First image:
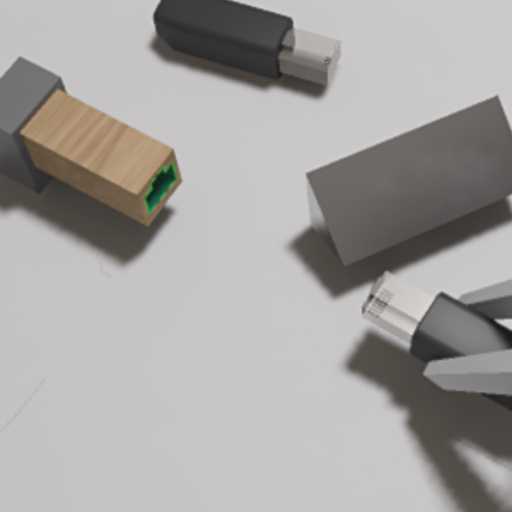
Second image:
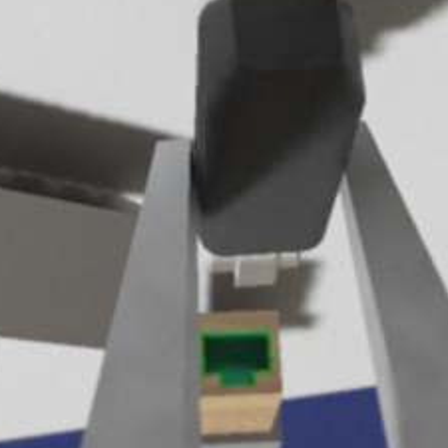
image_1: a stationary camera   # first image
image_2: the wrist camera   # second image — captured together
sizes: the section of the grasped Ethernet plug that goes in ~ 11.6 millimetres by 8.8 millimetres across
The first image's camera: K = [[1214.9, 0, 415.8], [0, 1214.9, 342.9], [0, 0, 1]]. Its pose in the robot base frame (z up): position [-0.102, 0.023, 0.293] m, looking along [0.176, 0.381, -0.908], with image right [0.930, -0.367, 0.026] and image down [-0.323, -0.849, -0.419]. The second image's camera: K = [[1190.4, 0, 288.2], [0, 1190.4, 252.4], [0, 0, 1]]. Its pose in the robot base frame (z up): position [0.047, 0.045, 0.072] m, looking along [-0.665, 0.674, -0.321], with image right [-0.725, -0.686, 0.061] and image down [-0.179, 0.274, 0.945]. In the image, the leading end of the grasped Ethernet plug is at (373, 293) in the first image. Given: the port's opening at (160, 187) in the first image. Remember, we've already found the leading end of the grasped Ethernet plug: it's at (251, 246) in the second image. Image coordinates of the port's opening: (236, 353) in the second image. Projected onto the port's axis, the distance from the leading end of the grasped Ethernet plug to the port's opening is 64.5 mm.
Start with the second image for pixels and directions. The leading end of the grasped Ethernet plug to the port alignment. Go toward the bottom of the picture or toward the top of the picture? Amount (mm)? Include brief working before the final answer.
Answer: Tip at (251, 246), port at (236, 353)
Gap along the axis ≈ 64.5 mm
Pushed straight in, it lands at (233, 363)
Its miss has a component of 10.0 px toward the bottom of the picture
Scale that way ≈ 5.3 px/mm
Offset = 10.0 / 5.3 = 1.9 mm
Final answer: Up, 1.9 mm
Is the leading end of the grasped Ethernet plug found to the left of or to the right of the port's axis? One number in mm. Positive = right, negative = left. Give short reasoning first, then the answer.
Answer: Tip at (251, 246), port at (236, 353)
Gap along the axis ≈ 64.5 mm
Pushed straight in, it lands at (233, 363)
Its miss has a component of 2.4 px left
Scale that way ≈ 5.45 px/mm
Offset = 2.4 / 5.45 = 0.4 mm
Final answer: -0.4
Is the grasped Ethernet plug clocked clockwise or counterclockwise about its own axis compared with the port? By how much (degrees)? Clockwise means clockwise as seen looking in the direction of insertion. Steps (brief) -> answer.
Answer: Across its tip, its midline runs from (207, 249) to (294, 244)
Matched to the port, that would run from (207, 248) to (295, 245)
So it's rolled about 2° counterclockwise
Final answer: Counterclockwise, 2 deg
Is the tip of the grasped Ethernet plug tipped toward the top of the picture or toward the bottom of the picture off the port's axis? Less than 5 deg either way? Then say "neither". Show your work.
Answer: Tip at (251, 246)
50 mm back along its center line: (283, 48)
If it were straight, that would be at (278, 68)
The difference has a component of 20.4 px toward the top of the picture
At about 9.58 px/mm, that's 20.4 / 9.58 = 2.1 mm
Its tail end leans asin(2.1 / 50) = 2° that way, so its tip points toward the bottom of the picture
Final answer: neither
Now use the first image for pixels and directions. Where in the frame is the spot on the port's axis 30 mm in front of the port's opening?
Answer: (257, 238)
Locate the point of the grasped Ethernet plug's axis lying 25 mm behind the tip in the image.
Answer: (459, 341)
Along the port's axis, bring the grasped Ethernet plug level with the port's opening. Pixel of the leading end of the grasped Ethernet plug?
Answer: (160, 182)
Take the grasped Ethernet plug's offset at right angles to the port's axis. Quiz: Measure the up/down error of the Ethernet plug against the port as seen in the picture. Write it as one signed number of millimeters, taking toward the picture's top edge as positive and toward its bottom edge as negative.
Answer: +1.3 mm
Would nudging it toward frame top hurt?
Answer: Yes
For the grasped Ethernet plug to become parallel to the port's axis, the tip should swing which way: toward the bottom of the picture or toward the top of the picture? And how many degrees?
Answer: Down, 2 deg
